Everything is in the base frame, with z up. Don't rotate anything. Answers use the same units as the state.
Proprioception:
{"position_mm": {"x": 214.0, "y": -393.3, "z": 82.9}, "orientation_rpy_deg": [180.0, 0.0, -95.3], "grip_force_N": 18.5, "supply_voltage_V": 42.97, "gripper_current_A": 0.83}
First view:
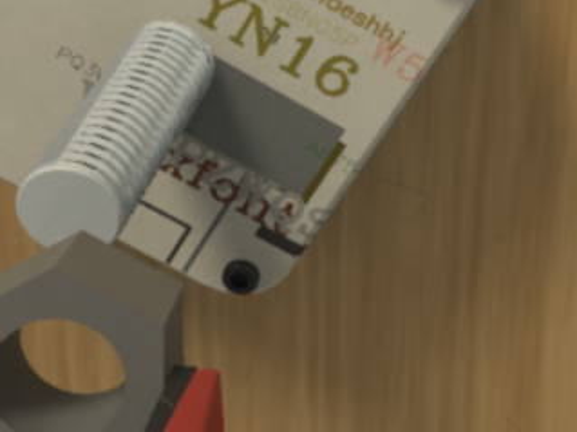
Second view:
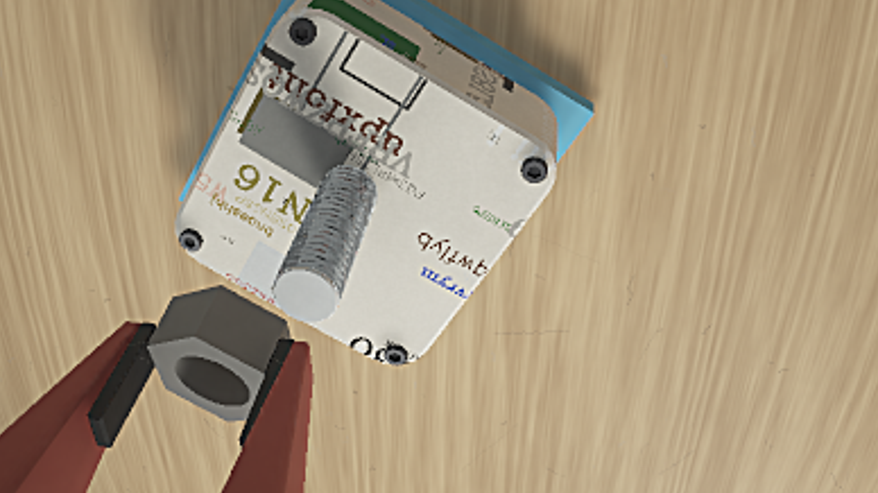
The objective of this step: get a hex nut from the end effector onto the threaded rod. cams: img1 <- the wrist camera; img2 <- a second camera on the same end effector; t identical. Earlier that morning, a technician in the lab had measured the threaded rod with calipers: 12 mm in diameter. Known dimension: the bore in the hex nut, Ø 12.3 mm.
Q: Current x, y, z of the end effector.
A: {"x": 214.0, "y": -393.3, "z": 82.9}
